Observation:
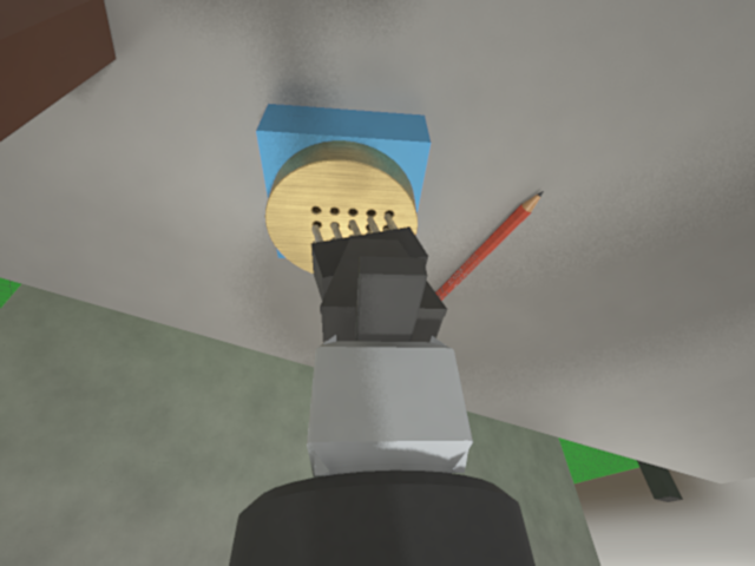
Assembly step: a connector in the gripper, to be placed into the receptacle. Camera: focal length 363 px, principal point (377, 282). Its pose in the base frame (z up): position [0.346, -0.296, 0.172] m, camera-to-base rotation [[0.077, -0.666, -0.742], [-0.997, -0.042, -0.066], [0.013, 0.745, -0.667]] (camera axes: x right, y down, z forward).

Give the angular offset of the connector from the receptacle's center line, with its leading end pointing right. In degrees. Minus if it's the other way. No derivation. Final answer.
-19

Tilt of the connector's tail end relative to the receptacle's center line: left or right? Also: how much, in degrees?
Right, 19°

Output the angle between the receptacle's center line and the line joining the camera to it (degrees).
38°

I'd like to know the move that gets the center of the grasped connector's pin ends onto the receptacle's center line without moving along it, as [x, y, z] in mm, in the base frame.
[0.0, -0.2, 0.0]

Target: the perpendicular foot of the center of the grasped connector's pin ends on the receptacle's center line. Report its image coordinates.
(352, 229)

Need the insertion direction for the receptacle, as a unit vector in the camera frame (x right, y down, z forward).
[-0.01, -0.75, 0.67]

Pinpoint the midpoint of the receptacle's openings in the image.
(352, 219)

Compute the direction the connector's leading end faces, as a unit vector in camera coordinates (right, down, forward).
[-0.33, -0.71, 0.62]

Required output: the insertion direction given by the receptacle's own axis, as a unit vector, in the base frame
[0.00, 0.00, -1.00]

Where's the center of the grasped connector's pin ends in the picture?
(351, 229)

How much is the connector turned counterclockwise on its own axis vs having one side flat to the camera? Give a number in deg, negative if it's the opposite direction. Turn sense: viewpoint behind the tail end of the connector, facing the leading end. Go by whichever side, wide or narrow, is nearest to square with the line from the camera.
-21

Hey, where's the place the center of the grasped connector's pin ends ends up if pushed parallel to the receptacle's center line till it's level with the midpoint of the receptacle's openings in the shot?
(352, 219)
